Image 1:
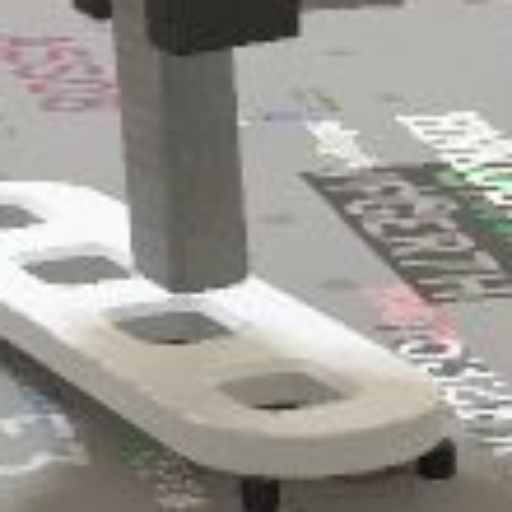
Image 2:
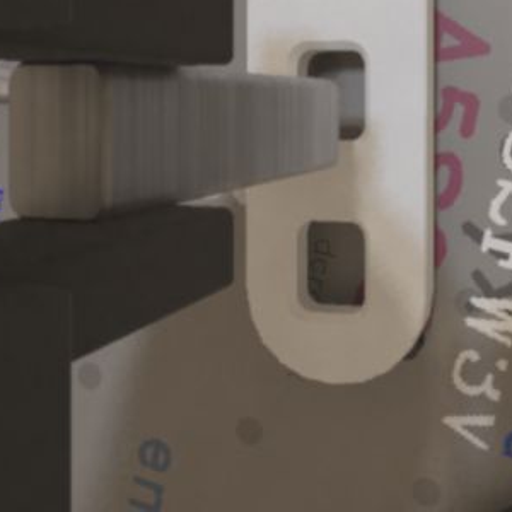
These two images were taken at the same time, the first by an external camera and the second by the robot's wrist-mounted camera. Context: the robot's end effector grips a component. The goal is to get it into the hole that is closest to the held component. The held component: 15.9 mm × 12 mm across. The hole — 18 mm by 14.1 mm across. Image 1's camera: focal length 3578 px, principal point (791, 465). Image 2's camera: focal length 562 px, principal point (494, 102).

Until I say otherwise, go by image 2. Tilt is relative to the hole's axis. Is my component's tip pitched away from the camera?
No.
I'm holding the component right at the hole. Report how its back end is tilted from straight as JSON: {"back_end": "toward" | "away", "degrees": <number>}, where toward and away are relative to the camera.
{"back_end": "away", "degrees": 3}
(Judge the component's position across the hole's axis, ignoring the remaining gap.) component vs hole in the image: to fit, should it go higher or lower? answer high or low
high
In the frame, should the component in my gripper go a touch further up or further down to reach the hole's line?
up
